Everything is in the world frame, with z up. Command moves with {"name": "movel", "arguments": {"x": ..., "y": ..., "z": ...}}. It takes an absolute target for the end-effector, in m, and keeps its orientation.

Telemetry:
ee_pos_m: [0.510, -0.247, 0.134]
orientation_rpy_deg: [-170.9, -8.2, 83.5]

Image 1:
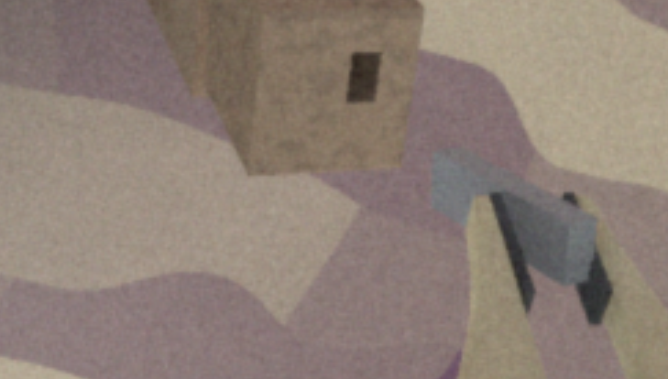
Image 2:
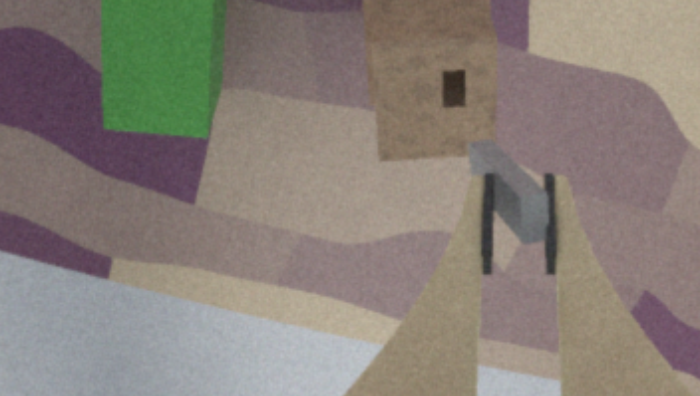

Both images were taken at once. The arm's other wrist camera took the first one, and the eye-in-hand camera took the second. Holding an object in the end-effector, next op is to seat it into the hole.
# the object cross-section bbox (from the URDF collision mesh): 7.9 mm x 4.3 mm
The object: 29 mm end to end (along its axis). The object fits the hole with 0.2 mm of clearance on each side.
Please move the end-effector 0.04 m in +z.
{"name": "movel", "arguments": {"x": 0.510, "y": -0.247, "z": 0.174}}
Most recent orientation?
[-170.9, -8.2, 83.5]
